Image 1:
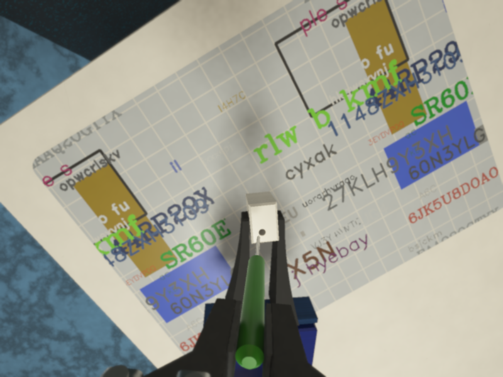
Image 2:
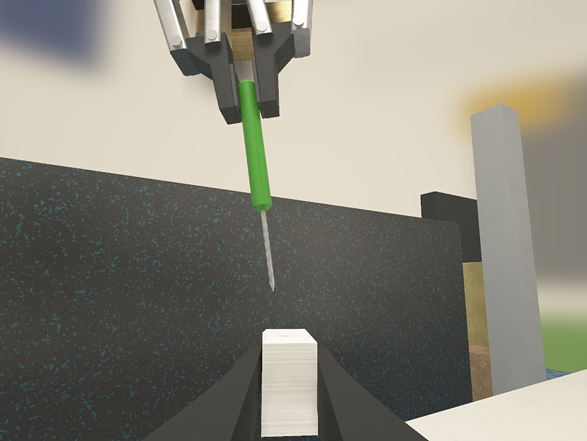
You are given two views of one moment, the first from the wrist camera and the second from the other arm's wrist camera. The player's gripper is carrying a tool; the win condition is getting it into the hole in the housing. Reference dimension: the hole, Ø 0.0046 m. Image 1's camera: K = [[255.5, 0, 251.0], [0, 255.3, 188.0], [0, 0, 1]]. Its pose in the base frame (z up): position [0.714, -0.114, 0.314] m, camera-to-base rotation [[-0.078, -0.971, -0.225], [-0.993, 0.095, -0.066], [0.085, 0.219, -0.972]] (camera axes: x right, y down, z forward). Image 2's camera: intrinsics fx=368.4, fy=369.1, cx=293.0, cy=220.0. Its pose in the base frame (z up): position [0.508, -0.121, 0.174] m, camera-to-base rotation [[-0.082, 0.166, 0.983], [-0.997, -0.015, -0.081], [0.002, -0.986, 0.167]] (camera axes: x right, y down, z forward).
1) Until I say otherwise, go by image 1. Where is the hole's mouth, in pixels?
(262, 232)

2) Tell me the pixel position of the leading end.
(258, 235)

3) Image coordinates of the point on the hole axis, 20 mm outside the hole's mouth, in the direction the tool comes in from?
(266, 245)

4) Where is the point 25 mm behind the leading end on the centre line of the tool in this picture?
(257, 254)

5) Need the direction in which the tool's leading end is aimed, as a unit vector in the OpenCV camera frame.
[0.06, -0.20, 0.98]

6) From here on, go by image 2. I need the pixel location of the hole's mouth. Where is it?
(283, 335)

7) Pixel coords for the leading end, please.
(273, 291)

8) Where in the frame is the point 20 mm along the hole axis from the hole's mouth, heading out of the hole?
(283, 279)

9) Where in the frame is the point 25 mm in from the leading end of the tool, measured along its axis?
(264, 227)

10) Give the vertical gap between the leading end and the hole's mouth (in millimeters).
15.6

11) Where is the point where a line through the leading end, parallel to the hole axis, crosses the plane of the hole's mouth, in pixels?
(272, 333)

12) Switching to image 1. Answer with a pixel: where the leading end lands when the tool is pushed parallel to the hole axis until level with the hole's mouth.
(255, 226)

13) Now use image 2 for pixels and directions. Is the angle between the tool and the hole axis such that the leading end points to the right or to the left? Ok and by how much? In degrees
8° right

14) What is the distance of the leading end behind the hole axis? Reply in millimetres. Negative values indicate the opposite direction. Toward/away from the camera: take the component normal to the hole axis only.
4.7

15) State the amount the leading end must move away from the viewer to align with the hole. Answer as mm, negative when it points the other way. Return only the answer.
-4.7

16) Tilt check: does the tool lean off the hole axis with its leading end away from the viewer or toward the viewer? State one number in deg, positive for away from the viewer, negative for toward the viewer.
-1

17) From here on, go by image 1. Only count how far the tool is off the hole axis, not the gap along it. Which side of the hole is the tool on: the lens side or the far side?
the lens side
